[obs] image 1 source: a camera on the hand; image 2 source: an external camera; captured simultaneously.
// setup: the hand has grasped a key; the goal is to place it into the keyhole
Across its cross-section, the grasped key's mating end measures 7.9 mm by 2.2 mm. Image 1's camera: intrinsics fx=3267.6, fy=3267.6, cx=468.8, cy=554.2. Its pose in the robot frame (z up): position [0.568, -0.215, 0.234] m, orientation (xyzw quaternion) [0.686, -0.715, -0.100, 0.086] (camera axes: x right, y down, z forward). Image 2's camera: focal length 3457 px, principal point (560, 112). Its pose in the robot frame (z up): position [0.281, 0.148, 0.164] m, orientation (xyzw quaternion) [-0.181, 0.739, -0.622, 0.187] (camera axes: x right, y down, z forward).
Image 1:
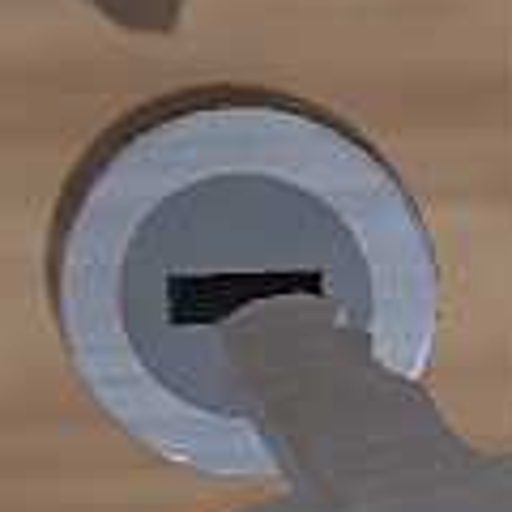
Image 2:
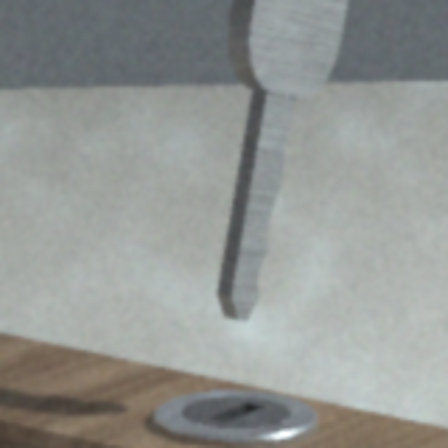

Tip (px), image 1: (279, 317)
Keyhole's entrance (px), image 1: (245, 297)
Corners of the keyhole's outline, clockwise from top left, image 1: (165, 275), (321, 269), (325, 319), (169, 325)
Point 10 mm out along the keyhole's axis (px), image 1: (231, 353)
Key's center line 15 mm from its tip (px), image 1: (342, 405)
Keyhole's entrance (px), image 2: (236, 412)
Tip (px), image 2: (236, 319)
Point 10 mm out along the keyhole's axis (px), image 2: (237, 337)
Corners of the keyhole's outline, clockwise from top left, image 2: (207, 418), (246, 403), (264, 407), (225, 422)
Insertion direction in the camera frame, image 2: [-0.04, 0.98, 0.21]
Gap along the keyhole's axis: 11 mm
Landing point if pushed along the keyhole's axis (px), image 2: (234, 404)
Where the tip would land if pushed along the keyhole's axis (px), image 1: (293, 255)

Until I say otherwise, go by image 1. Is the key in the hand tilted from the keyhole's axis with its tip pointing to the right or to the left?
Left

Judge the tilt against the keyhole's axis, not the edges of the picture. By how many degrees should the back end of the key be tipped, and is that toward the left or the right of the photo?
14°, toward the left.

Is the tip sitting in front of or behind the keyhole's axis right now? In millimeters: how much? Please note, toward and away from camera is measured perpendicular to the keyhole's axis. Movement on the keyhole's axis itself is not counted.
In front, 3 mm

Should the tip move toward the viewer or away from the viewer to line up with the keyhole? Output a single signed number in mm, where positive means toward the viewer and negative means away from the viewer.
-3

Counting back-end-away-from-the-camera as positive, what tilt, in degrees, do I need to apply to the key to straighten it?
4 degrees

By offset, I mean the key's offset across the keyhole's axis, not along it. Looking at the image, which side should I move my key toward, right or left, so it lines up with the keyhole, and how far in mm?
Left, 2 mm

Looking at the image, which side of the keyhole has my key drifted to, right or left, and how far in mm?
Right, 2 mm

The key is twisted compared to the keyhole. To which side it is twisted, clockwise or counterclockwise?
Counterclockwise

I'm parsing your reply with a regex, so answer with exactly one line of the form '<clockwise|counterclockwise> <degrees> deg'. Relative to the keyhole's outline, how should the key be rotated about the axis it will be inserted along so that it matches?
clockwise 3 deg

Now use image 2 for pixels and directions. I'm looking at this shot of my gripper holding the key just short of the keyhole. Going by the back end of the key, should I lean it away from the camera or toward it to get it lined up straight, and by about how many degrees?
Toward the camera, 12°
